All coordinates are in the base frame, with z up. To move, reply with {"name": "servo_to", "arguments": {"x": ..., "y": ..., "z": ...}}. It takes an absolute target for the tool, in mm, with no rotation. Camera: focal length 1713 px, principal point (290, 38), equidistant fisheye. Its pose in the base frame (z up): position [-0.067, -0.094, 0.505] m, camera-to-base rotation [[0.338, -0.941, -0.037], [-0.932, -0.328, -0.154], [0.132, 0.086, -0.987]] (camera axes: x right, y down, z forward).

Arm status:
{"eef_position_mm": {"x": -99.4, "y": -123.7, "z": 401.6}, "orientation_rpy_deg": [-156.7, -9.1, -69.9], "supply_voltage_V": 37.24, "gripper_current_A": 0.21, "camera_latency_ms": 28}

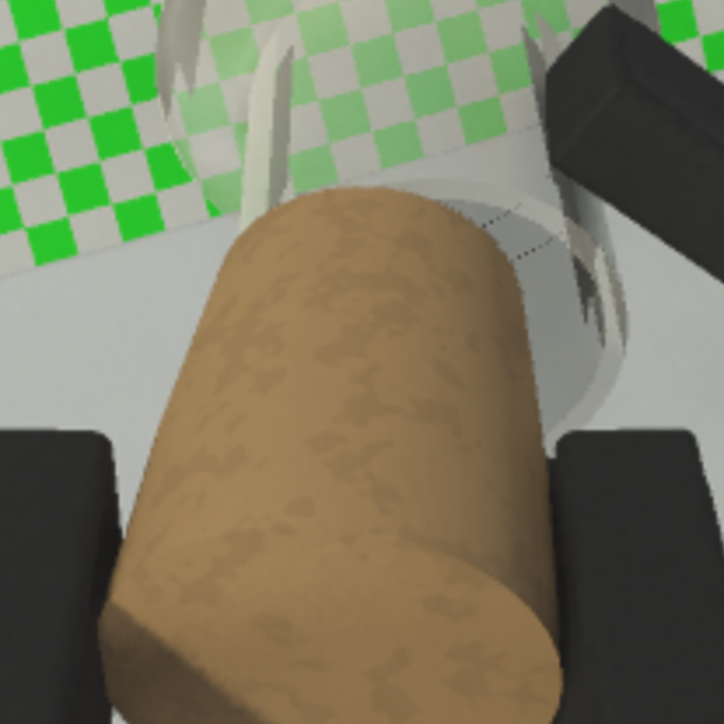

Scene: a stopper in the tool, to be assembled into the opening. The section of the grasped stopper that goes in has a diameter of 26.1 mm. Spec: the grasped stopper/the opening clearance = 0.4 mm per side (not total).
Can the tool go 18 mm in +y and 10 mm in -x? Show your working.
Now at {"x": -99.4, "y": -123.7, "z": 401.6}
Move by {"x": -10.0, "y": 18.0, "z": 0.0}
x: -99.4 - 10.0 = -109.4
y: -123.7 + 18.0 = -105.7
z: 401.6 + 0.0 = 401.6
Answer: {"name": "servo_to", "arguments": {"x": -109.4, "y": -105.7, "z": 401.6}}

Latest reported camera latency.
28 ms

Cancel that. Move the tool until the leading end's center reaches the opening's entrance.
{"name": "servo_to", "arguments": {"x": -101.0, "y": -130.0, "z": 398.5}}
